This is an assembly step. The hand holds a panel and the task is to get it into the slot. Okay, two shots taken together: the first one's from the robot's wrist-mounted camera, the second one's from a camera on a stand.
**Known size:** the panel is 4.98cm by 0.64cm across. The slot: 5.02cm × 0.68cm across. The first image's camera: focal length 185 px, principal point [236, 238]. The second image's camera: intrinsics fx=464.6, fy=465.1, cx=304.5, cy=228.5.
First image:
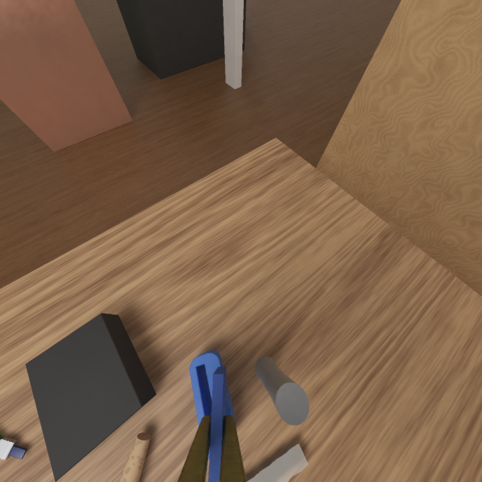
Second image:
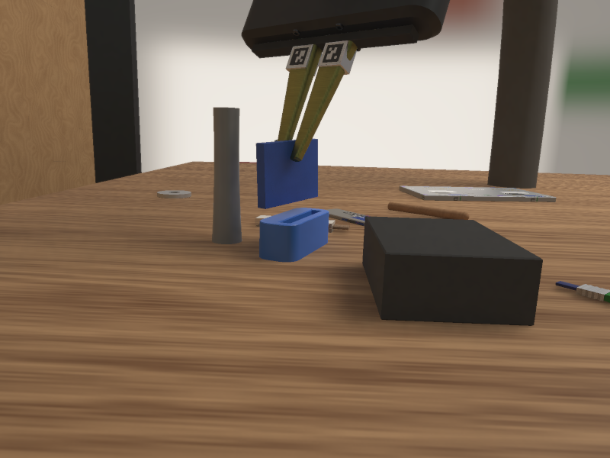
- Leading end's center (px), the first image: [221, 408]
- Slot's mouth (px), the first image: [207, 403]
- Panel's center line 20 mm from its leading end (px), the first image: [219, 418]
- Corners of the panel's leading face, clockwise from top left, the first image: [218, 366], [226, 366], [224, 458], [214, 458]
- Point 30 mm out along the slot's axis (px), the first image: [200, 421]
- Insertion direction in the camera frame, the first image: [-0.01, 0.43, 0.90]
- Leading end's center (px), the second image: [289, 202]
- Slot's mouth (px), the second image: [301, 215]
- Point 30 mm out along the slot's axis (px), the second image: [302, 167]
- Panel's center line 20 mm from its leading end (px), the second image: [289, 170]
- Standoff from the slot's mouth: 7.3 mm
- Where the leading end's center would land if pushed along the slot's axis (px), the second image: [289, 213]
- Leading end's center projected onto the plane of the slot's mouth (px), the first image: [221, 404]
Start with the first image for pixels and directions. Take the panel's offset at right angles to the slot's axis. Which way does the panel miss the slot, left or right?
right
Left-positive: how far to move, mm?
10.7 mm
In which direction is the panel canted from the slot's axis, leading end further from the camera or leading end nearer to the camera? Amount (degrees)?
3.3 deg further
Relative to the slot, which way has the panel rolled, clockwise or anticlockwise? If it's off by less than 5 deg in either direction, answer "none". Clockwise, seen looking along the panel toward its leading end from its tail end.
Clockwise
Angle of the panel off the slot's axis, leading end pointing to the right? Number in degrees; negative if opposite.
1.3
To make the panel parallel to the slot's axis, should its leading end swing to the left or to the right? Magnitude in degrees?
1.3 deg left
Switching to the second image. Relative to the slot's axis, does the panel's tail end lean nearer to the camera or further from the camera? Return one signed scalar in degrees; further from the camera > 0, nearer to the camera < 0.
-2.8
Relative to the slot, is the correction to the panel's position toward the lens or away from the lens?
Toward the lens
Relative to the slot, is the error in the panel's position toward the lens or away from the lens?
Away from the lens
